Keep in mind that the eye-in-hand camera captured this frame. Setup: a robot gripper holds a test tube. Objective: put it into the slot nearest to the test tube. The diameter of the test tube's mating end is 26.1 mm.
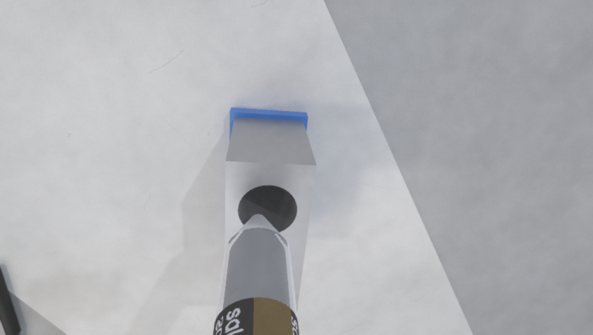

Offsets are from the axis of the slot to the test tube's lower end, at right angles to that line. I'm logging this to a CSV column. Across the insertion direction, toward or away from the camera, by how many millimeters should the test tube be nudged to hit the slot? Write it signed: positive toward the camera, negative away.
4

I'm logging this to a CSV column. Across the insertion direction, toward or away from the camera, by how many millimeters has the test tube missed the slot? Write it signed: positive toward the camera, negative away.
-4

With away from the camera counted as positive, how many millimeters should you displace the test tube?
-4 mm

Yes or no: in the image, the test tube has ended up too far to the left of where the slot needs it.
Yes

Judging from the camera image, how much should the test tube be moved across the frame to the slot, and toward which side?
4 mm toward the right

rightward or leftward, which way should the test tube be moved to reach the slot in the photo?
rightward
